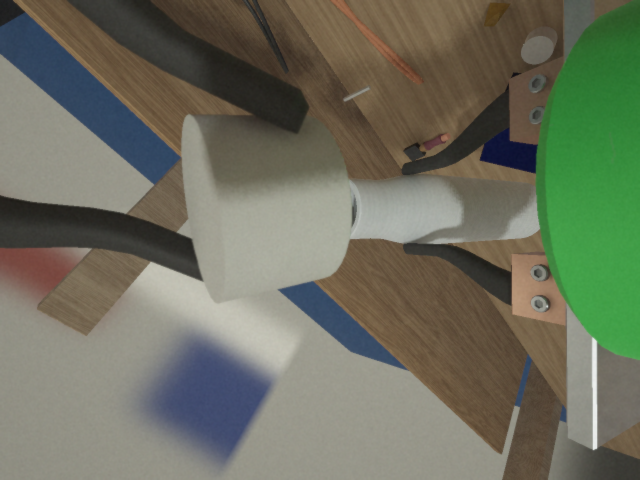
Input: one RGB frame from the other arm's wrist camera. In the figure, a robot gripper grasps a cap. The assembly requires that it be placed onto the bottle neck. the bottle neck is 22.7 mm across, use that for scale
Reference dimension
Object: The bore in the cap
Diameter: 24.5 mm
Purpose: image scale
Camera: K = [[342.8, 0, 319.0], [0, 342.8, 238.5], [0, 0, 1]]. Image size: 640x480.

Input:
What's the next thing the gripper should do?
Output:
Swing the cap's tail end 7° toward the top of the picture and 3° nearer to the camera, pivoting on its leading end. Move the cap 2.0 mm toward the bottom of the picture and 53.4 mm further from the camera. Then push it straight on.
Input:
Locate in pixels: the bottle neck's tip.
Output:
[341, 208]
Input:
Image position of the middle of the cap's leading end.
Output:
[308, 199]
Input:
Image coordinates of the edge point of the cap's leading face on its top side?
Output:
[300, 117]
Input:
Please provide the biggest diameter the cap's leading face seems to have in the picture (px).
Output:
162 px
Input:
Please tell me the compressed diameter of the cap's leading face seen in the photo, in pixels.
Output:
73 px
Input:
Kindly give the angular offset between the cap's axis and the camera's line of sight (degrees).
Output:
64°
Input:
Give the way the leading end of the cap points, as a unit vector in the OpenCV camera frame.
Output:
[0.87, -0.16, 0.46]
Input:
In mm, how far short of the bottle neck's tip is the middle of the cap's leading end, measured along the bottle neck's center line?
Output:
44.3 mm
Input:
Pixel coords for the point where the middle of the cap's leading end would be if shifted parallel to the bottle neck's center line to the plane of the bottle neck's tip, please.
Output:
[470, 203]
